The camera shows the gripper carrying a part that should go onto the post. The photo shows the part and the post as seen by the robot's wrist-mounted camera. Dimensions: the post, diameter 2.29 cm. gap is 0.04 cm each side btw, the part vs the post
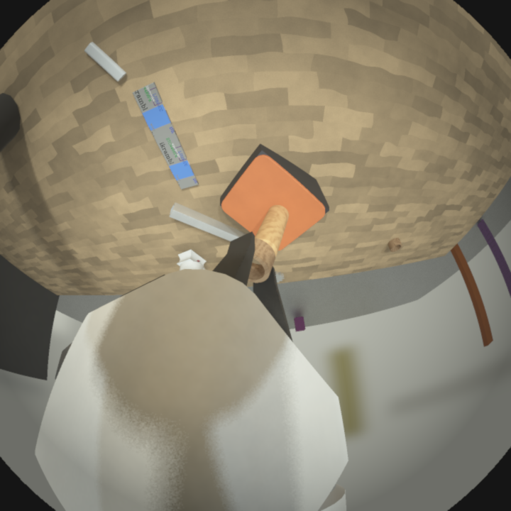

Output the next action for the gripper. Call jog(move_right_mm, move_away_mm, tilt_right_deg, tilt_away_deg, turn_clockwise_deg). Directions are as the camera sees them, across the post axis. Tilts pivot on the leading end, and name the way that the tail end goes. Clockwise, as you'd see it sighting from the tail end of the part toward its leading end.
jog(4.5, 6.3, 1, -3, 0)
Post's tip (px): (263, 251)
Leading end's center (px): (256, 253)
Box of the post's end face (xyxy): [252, 242, 274, 260]
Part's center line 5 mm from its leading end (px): (254, 257)
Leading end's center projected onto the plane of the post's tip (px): (260, 244)
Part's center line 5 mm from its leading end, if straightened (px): (254, 257)
